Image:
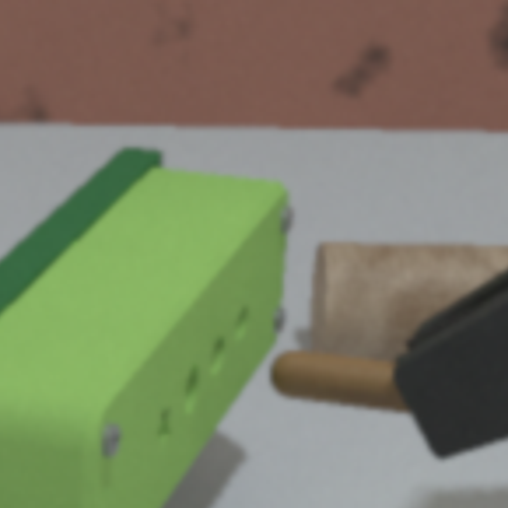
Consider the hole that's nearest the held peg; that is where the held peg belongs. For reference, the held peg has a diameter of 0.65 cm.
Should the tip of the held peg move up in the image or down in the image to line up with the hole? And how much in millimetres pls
3.8 mm down
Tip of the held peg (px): [270, 371]
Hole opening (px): [191, 389]
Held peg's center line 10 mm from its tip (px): [342, 380]
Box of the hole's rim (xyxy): [185, 364, 198, 414]
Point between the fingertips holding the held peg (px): [423, 394]
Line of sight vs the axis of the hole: 77°
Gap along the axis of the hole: 10.1 mm
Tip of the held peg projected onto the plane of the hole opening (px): [197, 362]
